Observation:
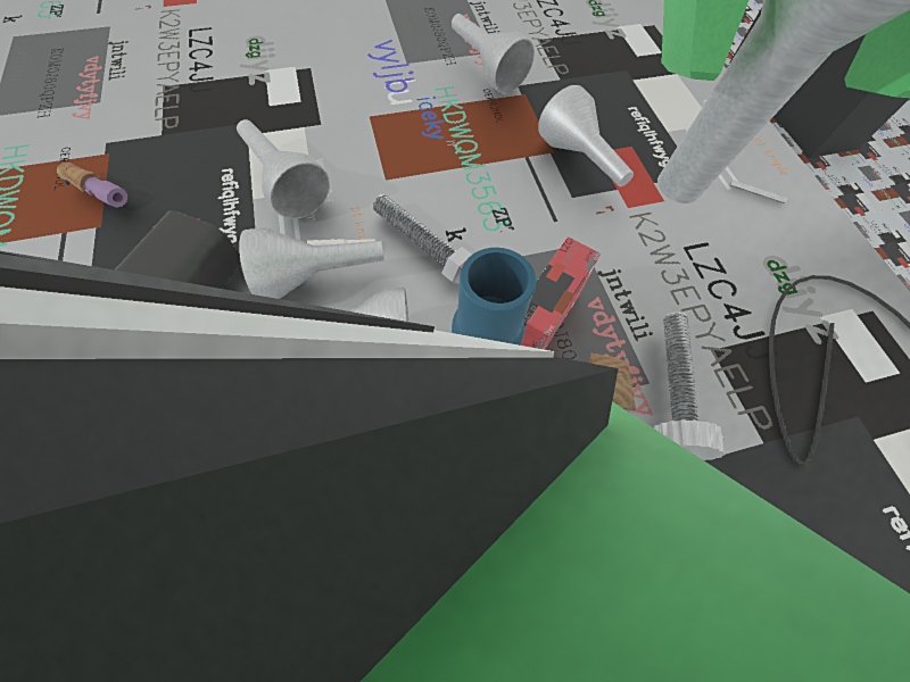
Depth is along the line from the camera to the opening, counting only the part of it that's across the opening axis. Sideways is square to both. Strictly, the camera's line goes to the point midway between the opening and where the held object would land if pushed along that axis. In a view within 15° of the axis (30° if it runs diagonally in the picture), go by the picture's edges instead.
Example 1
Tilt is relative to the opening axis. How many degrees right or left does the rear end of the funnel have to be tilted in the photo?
5° left.
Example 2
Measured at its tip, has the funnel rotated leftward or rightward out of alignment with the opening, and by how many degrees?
Leftward, 5°
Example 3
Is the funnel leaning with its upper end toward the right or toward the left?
Its upper end is leaning toward the right.
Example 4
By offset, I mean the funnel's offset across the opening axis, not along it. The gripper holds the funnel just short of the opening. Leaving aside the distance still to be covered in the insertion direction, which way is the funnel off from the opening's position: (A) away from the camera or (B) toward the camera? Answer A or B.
A
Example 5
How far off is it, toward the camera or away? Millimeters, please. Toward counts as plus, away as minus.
-24.2 mm
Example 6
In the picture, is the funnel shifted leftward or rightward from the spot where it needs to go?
It's shifted rightward.
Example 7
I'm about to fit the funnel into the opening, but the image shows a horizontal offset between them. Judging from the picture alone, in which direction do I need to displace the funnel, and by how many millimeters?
Left, 34.4 mm.
